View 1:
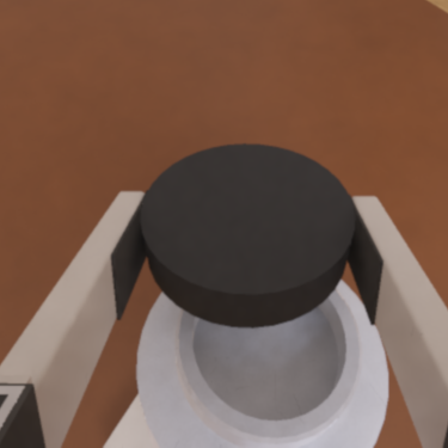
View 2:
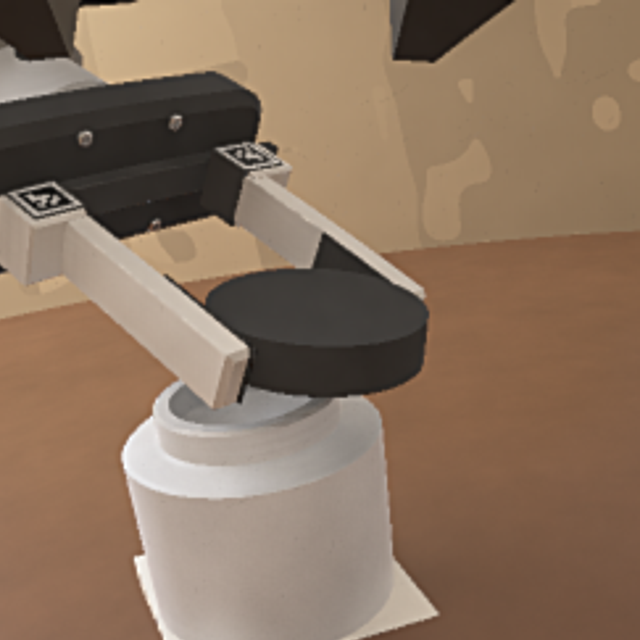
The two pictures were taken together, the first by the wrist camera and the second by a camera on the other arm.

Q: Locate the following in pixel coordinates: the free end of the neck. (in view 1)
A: (269, 333)
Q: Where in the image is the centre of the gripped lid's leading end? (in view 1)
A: (247, 238)
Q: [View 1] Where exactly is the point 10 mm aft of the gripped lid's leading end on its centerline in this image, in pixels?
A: (247, 214)
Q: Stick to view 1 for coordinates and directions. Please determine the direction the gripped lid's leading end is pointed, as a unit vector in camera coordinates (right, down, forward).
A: [-0.02, 0.79, 0.61]
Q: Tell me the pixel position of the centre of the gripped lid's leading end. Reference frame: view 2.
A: (314, 350)
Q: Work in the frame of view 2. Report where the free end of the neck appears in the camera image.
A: (244, 391)
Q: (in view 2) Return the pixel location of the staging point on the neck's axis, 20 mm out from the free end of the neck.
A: (233, 327)
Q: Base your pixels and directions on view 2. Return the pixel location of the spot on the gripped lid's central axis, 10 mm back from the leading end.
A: (316, 316)
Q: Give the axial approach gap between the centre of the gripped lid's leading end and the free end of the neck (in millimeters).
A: 14 mm
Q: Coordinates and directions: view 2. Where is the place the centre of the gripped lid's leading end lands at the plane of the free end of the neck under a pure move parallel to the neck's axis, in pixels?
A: (320, 397)
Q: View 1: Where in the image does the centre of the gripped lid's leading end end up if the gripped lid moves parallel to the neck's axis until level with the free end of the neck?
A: (243, 263)
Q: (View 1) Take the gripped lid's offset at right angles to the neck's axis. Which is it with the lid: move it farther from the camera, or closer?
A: Move it closer to the camera, 20 mm.
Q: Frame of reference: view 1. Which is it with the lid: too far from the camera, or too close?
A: Too far from the camera, 20 mm.
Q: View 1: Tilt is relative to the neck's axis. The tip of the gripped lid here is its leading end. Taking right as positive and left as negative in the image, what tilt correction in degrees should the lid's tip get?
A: -6.2°
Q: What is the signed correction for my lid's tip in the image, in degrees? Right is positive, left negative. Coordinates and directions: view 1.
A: -6.2°
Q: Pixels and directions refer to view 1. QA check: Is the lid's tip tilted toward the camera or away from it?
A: The tip is tilted 7.1° toward the camera.
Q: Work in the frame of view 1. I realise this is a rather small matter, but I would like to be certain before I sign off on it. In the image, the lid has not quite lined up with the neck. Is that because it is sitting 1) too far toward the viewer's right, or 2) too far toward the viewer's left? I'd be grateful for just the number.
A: 2
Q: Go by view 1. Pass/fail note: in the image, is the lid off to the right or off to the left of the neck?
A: Off to the left
